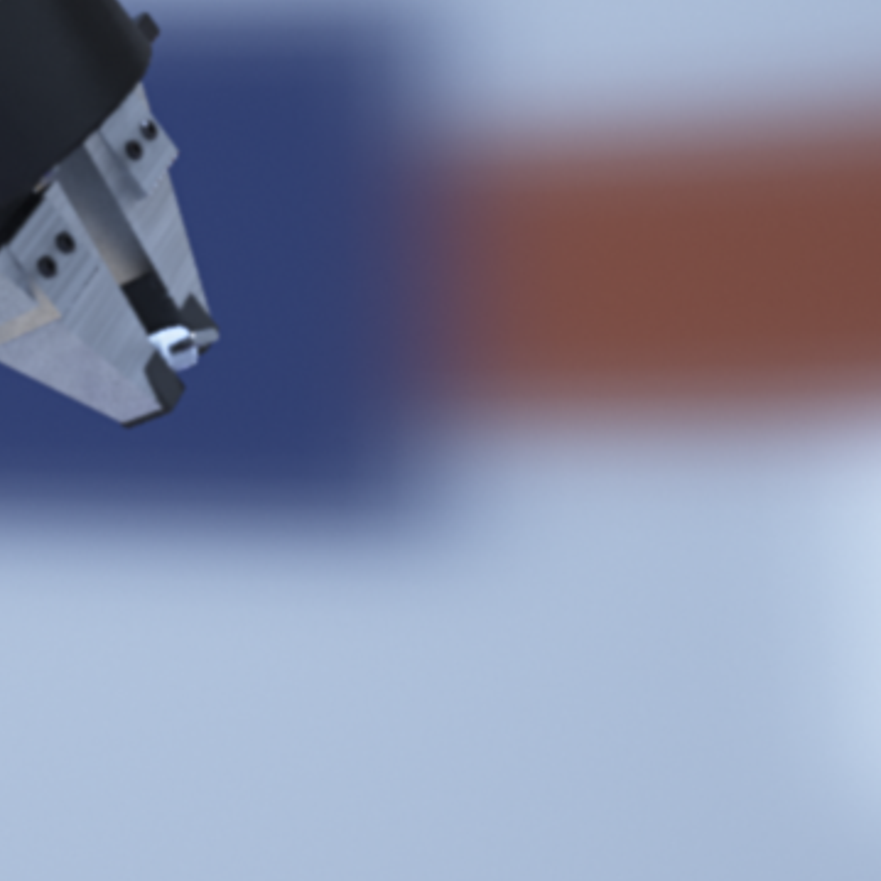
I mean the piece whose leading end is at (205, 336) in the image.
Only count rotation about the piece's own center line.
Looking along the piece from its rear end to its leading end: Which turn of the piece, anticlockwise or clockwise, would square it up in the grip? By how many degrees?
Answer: Clockwise, 28°

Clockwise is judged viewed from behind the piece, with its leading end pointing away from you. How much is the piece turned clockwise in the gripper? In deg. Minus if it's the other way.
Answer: -28

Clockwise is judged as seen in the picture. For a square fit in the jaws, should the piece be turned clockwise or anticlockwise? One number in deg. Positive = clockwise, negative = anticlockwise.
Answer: -28

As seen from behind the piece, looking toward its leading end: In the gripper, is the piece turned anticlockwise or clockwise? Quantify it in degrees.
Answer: Anticlockwise, 28°
